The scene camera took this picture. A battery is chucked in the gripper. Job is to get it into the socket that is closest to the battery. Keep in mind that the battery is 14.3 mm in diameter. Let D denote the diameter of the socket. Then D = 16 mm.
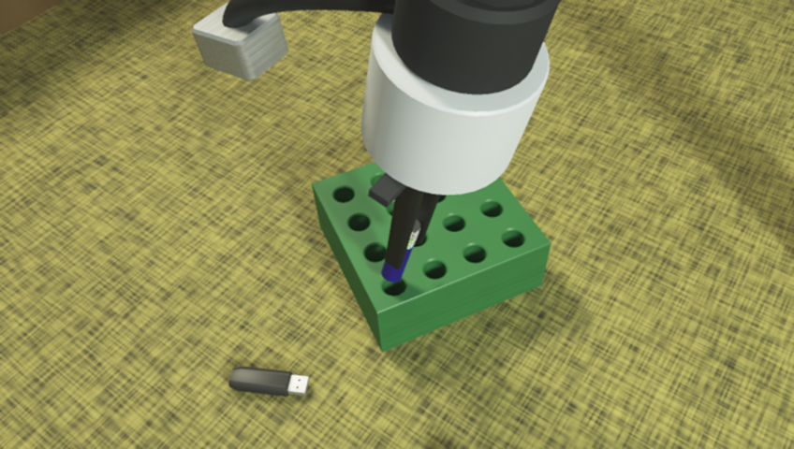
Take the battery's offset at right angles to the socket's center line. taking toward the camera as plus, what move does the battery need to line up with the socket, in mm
+2.3 mm
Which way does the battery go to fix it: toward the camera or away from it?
Toward the camera, 2.3 mm.
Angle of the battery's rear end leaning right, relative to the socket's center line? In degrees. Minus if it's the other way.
16
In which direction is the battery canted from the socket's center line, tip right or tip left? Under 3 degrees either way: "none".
Left
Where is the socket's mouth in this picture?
(393, 285)
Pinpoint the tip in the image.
(391, 274)
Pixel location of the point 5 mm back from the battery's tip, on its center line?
(393, 269)
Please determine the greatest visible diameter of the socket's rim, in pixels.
24 px
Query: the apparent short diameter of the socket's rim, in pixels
19 px
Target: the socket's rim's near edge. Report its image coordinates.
(394, 294)
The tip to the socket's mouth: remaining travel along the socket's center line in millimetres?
9.6 mm
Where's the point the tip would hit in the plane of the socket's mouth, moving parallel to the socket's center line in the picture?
(392, 282)
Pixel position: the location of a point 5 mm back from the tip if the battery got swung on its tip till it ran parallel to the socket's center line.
(391, 269)
